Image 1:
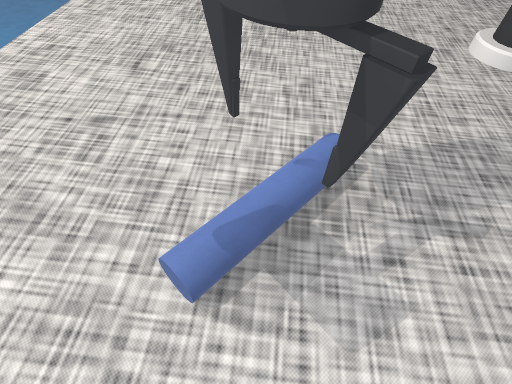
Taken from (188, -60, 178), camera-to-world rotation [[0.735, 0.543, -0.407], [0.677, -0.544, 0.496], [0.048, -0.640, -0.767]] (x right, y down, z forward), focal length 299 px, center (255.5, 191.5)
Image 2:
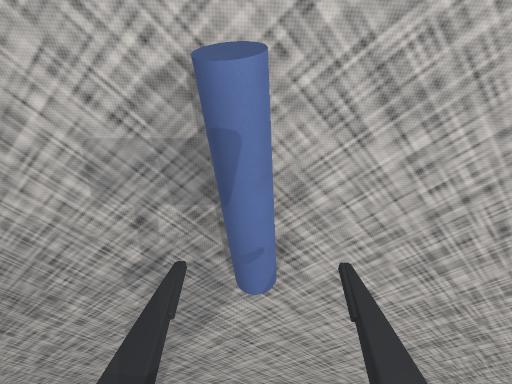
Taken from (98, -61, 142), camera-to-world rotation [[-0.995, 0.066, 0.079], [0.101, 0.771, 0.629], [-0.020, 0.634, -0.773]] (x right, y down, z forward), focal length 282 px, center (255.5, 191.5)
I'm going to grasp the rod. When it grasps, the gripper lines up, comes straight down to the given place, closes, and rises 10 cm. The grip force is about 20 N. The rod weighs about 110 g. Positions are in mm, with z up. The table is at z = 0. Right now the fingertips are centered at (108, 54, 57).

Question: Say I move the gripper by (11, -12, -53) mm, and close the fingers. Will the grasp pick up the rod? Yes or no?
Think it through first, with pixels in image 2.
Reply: Open fingertips: (182, 180) and (304, 180)
Their height above the table: 4 mm
Way in: clear.
The fingers overlap it by 28 mm from their tips.
Width at the pads: 31 mm
Once gripped, the pads press on it head-on.
Weight: about 110 g
Center of mass: (246, 197), 3 mm horizontally from the middle of where it's gripped
The pads can hold that.
Answer: Yes
